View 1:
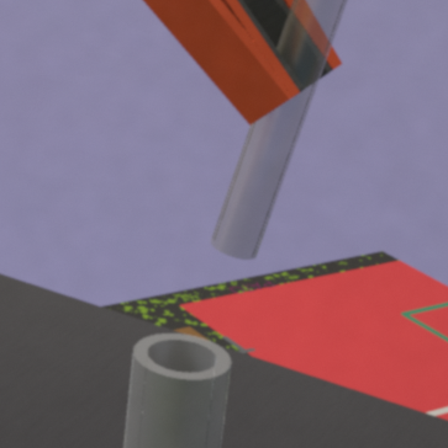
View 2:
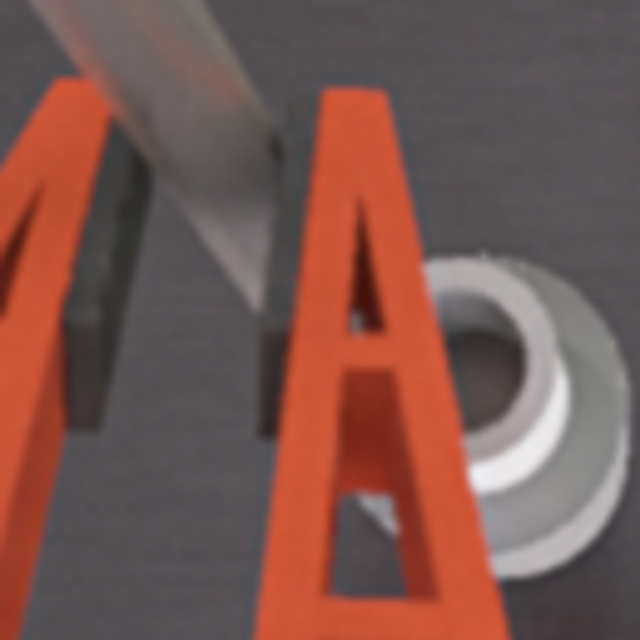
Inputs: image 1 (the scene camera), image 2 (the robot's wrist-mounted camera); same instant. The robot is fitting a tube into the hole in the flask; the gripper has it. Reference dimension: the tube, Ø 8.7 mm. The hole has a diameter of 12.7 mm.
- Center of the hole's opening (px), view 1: (182, 355)
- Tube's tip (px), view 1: (233, 248)
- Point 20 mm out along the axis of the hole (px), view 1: (193, 256)
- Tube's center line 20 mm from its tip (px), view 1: (267, 150)
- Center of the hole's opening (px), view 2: (455, 362)
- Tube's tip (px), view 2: (313, 296)
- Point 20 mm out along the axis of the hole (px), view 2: (441, 336)
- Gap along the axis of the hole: 19.0 mm
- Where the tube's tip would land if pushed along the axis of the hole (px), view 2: (336, 323)
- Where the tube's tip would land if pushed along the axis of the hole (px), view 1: (222, 340)

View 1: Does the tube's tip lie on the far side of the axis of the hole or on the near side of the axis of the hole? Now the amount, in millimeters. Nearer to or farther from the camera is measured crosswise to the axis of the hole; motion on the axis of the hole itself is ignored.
8.4 mm to the far side

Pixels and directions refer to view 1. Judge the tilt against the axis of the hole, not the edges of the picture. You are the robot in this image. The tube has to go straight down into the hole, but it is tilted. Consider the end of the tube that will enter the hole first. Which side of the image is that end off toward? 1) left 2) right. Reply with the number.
1

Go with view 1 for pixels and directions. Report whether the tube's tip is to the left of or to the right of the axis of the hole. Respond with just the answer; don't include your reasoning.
Right

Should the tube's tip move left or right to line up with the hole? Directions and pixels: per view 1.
Left

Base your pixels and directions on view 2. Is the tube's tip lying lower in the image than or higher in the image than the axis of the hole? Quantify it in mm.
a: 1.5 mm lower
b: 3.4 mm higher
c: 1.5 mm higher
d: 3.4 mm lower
b

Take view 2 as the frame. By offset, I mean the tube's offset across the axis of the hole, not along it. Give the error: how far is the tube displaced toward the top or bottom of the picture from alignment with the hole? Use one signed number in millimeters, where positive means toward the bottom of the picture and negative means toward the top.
-3.4 mm

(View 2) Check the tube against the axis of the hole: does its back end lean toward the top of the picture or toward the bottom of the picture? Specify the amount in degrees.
10 deg up
